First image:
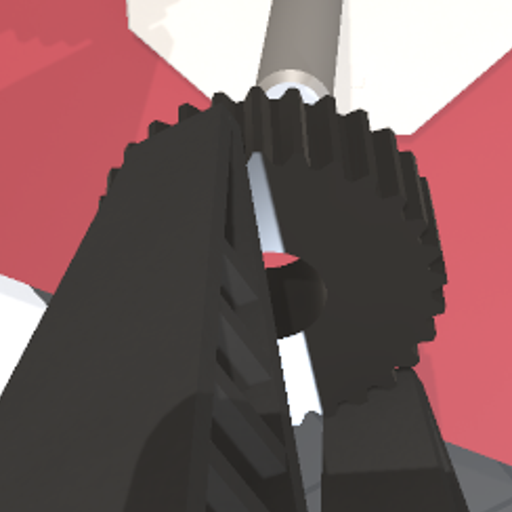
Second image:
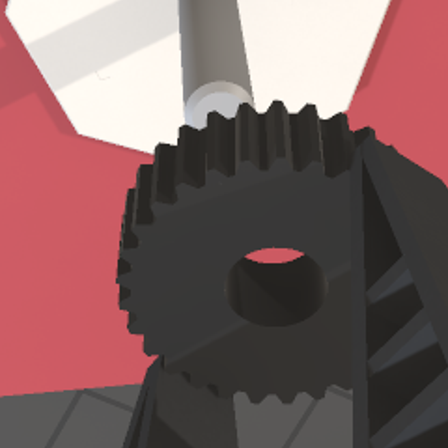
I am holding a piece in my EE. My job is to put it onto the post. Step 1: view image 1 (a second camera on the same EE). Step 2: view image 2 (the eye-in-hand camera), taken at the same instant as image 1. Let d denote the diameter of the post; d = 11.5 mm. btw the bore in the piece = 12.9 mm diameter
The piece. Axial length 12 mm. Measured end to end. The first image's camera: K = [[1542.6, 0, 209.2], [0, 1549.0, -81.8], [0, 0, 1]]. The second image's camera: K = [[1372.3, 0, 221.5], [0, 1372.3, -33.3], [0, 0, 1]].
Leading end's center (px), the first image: (265, 226)
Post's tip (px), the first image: (291, 109)
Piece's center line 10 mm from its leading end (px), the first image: (267, 283)
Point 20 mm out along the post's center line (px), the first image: (280, 184)
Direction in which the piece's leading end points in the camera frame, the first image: [0.00, -0.48, 0.88]
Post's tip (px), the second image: (220, 117)
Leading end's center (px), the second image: (272, 225)
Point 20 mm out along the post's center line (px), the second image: (227, 177)
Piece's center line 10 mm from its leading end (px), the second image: (275, 276)
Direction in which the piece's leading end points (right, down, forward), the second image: [0.00, -0.48, 0.88]
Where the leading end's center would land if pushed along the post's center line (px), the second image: (252, 101)
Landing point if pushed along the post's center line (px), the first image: (289, 73)
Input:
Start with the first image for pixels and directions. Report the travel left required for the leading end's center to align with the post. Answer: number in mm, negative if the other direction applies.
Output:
-1
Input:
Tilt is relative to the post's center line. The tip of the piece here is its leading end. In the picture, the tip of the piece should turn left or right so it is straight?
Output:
right
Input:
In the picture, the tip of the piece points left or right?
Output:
left
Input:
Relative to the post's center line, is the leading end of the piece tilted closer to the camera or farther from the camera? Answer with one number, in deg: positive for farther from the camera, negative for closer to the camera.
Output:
-5
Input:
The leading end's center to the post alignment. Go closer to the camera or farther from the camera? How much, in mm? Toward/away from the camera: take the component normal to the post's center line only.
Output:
Farther, 6 mm
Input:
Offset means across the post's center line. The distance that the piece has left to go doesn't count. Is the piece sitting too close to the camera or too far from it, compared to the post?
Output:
Too close
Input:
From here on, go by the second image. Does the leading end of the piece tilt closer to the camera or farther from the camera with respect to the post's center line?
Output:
Closer
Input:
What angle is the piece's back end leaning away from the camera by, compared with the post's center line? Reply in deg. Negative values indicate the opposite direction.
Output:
8
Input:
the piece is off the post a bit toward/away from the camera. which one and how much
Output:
toward, 2 mm
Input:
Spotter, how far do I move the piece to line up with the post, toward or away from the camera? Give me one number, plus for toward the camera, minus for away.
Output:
-2 mm
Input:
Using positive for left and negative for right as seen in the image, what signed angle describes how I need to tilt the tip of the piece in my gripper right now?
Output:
4°
